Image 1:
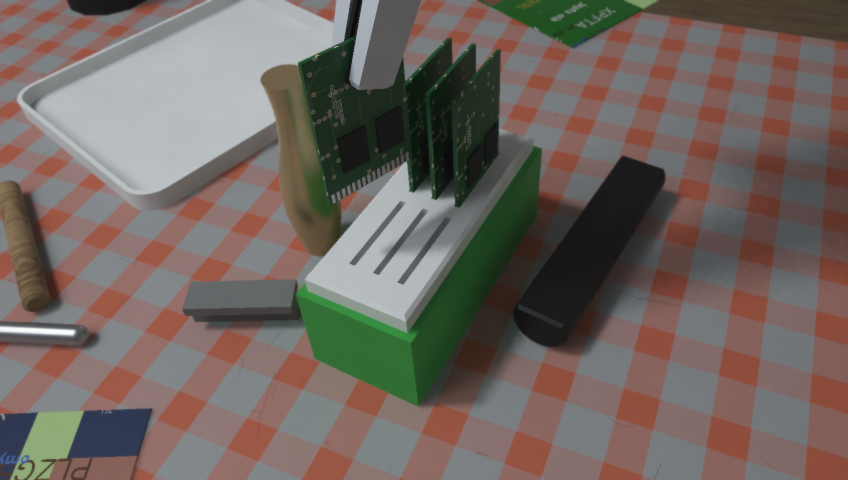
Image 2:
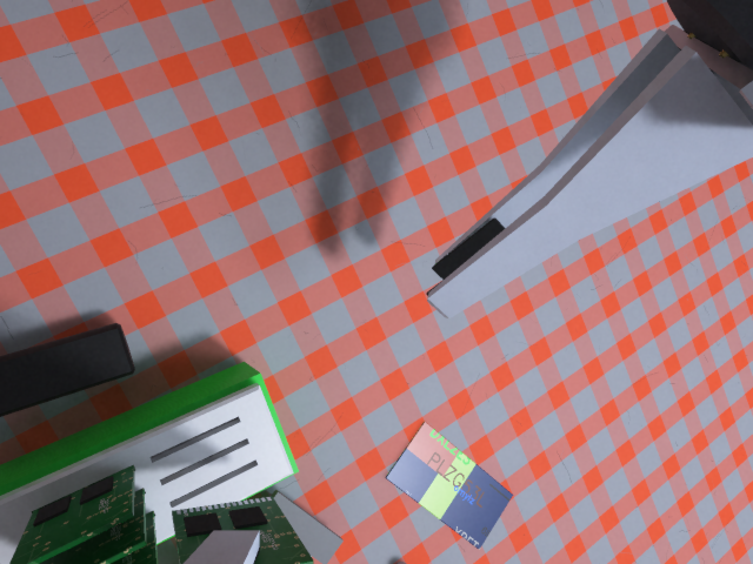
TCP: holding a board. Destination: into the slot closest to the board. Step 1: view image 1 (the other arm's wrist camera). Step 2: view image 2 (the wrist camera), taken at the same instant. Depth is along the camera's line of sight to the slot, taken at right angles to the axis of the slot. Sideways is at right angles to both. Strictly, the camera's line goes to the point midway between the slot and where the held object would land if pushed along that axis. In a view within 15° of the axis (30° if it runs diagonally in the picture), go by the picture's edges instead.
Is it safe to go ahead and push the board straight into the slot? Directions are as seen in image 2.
No. Turn the board 20.7° counterclockwise, as seen from its rear end. Then guide it straight in.
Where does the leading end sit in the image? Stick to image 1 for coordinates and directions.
(371, 180)
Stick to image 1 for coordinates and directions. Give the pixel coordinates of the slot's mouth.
(378, 231)
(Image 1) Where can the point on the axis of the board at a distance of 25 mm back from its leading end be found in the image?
(362, 118)
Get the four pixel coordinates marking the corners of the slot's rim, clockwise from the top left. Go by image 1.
(400, 200), (405, 202), (354, 265), (349, 263)
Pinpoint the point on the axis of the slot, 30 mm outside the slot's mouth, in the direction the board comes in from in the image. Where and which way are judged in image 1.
(369, 166)
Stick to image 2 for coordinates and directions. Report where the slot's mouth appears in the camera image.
(214, 483)
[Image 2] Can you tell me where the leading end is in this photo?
(223, 505)
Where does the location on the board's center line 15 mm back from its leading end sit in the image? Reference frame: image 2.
(230, 522)
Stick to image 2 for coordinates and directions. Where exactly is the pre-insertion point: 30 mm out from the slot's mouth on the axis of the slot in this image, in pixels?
(226, 511)
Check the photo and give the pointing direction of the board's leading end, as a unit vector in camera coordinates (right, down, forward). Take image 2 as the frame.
[-0.39, -0.01, 0.92]
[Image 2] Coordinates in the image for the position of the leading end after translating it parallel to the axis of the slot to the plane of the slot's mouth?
(214, 483)
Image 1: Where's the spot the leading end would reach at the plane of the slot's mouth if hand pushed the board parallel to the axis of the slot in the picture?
(378, 231)
